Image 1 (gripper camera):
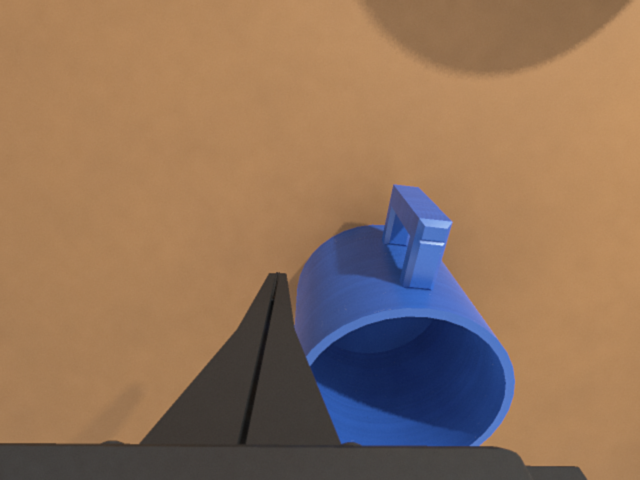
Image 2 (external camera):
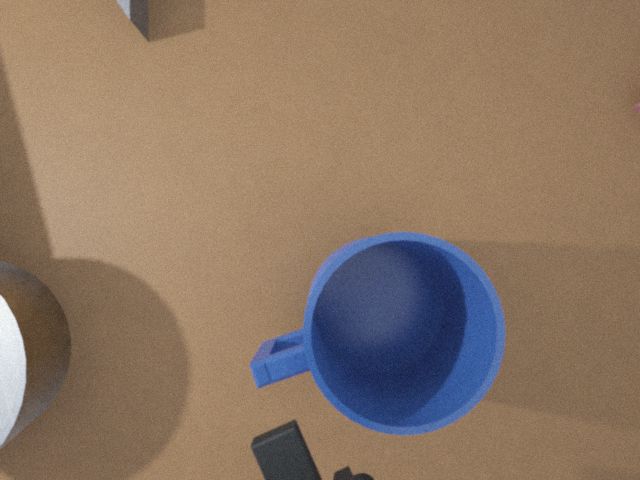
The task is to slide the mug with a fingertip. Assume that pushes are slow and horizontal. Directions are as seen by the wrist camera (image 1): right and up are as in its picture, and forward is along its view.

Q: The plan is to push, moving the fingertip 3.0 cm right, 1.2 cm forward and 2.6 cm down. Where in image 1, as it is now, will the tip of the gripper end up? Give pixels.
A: (358, 343)

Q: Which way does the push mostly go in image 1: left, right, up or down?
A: right

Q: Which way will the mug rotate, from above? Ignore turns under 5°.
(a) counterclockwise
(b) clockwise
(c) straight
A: c
